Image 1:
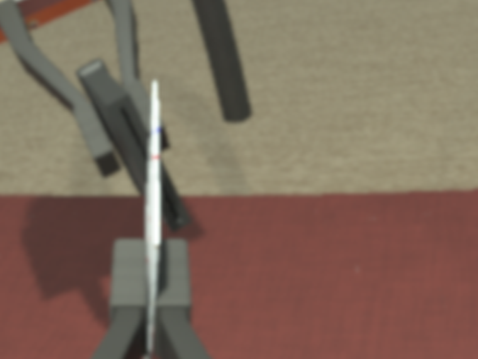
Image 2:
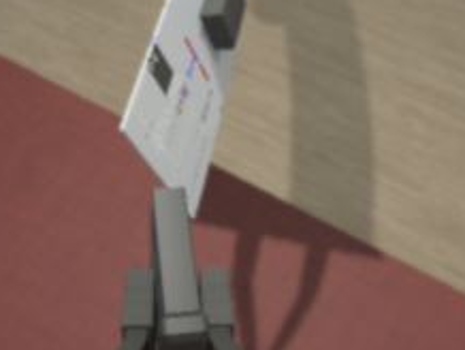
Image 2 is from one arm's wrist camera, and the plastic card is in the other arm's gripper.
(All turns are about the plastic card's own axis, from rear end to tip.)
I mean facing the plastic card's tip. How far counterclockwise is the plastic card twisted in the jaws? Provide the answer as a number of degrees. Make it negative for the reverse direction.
3
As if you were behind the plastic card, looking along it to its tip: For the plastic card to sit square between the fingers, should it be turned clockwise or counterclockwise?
Counterclockwise
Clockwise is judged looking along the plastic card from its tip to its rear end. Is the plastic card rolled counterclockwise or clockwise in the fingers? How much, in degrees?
Counterclockwise, 3 degrees
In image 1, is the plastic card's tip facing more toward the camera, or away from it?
Away
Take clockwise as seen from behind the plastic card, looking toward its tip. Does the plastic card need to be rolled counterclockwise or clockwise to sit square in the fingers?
Counterclockwise
